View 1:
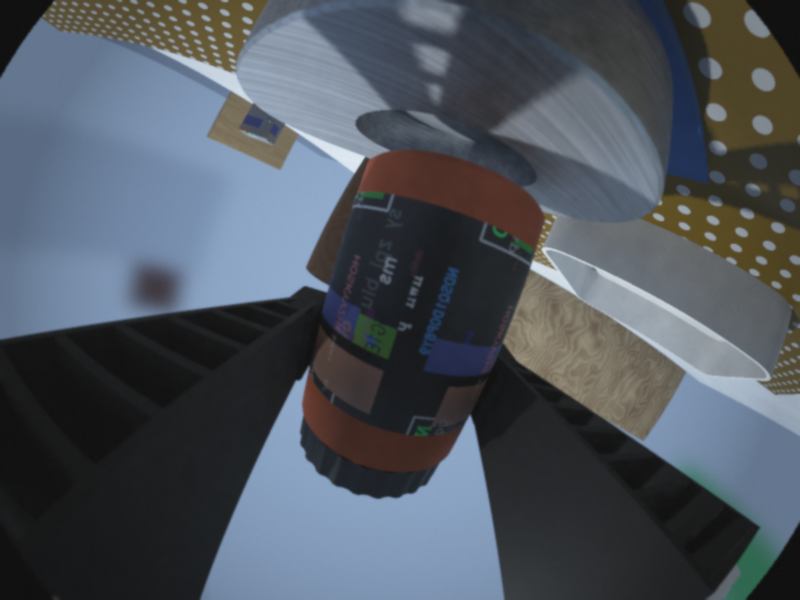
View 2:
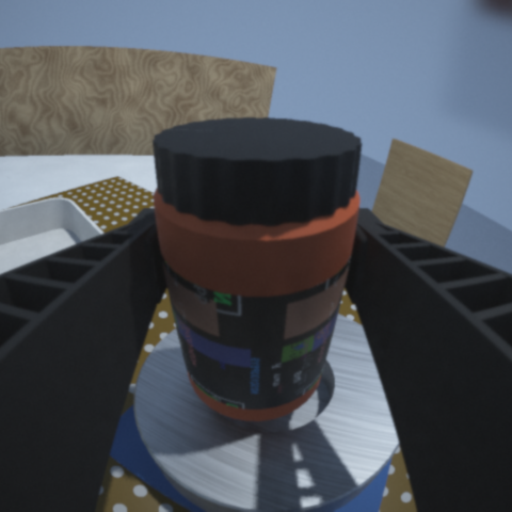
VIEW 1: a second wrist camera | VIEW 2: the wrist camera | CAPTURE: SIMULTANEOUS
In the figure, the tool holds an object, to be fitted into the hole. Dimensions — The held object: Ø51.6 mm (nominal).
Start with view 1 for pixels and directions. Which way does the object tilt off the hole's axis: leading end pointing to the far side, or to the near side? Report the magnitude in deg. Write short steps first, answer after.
If it were straight, the object would be seen about 81° from end-on
It's seen about 75° from end-on
Its back end leans 81 - 75 = 6° to the near side, so its leading end points to the far side
=> 6° to the far side
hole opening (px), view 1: (445, 152)
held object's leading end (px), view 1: (457, 187)
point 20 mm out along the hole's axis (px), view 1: (424, 217)
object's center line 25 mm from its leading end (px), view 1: (430, 270)
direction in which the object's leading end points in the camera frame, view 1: [0.31, -0.94, -0.18]
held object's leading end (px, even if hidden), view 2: (254, 365)
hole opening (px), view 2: (270, 377)
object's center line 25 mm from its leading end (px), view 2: (255, 323)
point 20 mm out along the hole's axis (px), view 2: (271, 345)
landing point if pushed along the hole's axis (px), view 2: (254, 378)
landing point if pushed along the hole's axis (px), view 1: (466, 159)

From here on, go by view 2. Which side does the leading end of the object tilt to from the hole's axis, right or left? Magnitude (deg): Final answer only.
1° left

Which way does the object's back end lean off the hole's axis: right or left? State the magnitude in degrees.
1° right
